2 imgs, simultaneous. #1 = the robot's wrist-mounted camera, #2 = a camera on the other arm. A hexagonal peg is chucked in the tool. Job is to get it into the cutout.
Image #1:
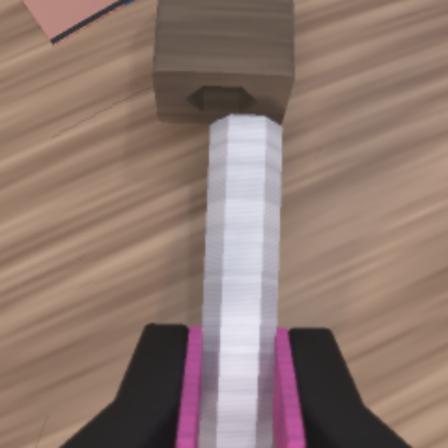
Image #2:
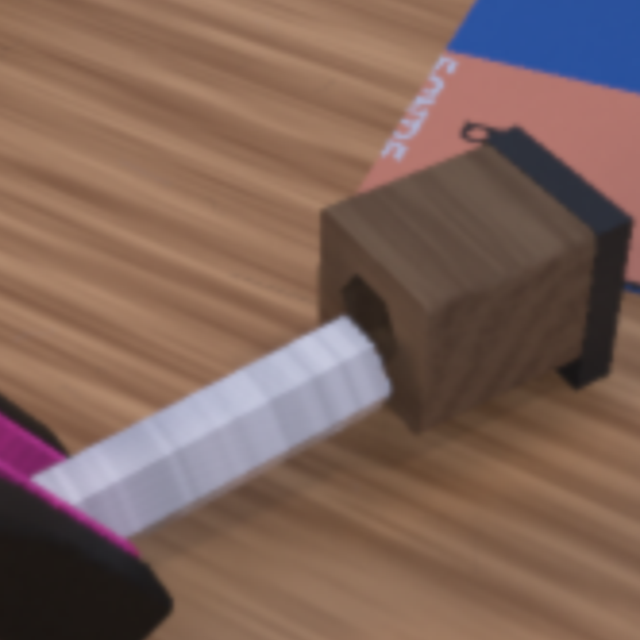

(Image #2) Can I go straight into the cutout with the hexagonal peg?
Not yet. Swing the hexagonal peg's back end 4° toward the top of the picture and 5° to the near side, pivoting on its tip. Shift the hexagonal peg 5 mm toward the top of the picture and 2 mm to the far side. Then guide it straight in.
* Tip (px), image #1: (246, 123)
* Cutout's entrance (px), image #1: (221, 100)
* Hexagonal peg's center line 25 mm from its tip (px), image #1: (242, 254)
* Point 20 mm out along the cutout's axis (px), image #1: (218, 201)
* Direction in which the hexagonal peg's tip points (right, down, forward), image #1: [0.04, -1.00, 0.05]
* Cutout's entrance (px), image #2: (369, 320)
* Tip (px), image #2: (364, 361)
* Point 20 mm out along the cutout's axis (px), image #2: (240, 377)
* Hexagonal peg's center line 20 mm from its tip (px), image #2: (233, 431)
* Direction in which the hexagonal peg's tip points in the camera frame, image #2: [0.84, -0.39, 0.39]
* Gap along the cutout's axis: 4 mm
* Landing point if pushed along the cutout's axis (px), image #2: (389, 349)
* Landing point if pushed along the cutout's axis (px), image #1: (246, 104)
